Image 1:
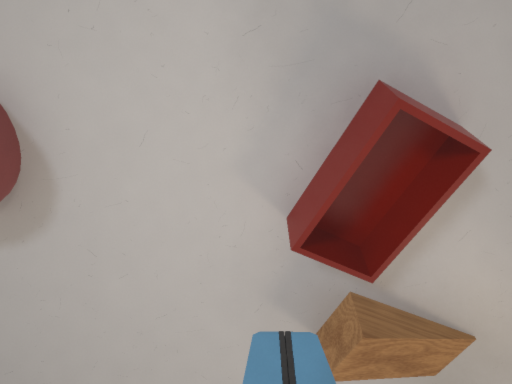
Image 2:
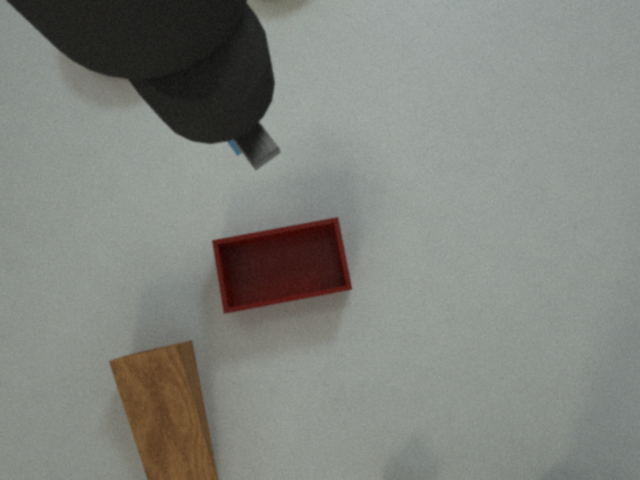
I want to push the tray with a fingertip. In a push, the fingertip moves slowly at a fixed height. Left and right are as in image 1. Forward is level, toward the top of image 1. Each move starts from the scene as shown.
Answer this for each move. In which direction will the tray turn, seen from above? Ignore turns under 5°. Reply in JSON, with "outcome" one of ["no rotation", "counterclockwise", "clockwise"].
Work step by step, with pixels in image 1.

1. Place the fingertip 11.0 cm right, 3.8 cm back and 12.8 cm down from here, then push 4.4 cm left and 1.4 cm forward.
Center of mass: (373, 185)
Path: (445, 204) to (378, 185)
The line of the push goes through the center of mass.
That leaves almost no lever to turn it.
Answer: {"outcome": "no rotation"}

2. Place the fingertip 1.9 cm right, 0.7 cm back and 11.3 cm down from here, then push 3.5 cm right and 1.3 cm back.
Center of mass: (373, 185)
Path: (304, 172) to (365, 192)
The line of the push goes through the center of mass.
That leaves almost no lever to turn it.
Answer: {"outcome": "no rotation"}
